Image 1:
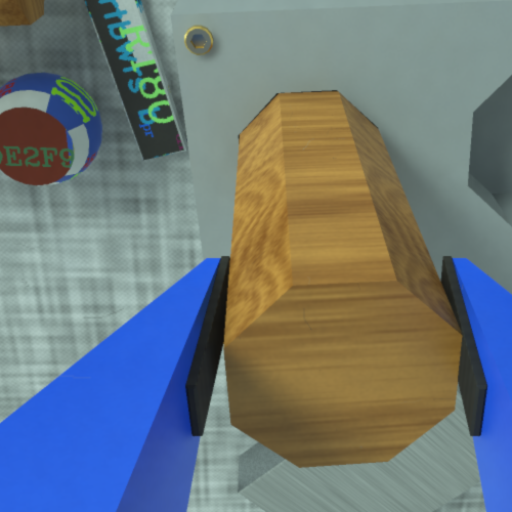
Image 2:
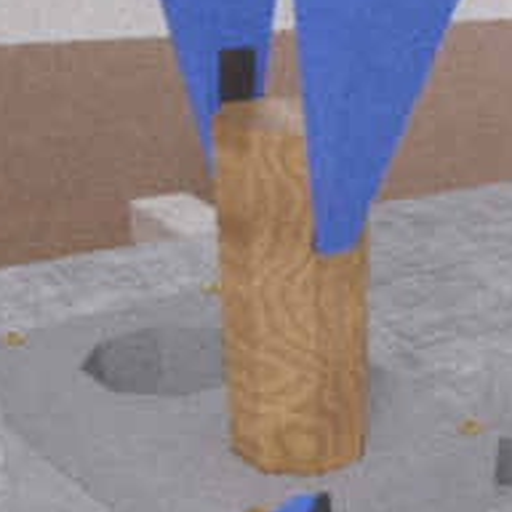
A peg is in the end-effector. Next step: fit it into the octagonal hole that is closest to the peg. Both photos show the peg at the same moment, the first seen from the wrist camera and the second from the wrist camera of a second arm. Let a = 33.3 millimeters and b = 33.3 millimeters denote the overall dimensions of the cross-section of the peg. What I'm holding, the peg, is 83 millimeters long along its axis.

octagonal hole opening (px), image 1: (309, 158)
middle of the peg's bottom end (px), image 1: (310, 158)
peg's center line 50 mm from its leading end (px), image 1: (326, 264)
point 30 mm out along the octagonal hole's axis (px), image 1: (318, 214)
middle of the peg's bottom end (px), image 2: (299, 441)
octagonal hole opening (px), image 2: (300, 441)
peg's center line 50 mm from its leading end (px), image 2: (295, 257)
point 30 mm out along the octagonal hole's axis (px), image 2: (298, 335)
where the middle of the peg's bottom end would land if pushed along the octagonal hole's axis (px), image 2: (299, 441)
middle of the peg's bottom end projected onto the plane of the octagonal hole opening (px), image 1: (310, 158)
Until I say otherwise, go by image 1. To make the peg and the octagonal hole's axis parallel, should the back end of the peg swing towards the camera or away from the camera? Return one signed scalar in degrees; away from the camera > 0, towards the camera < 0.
0
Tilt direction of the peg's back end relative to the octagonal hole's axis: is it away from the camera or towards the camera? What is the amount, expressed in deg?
0°
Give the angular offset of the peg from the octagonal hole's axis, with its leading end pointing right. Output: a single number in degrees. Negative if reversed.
0
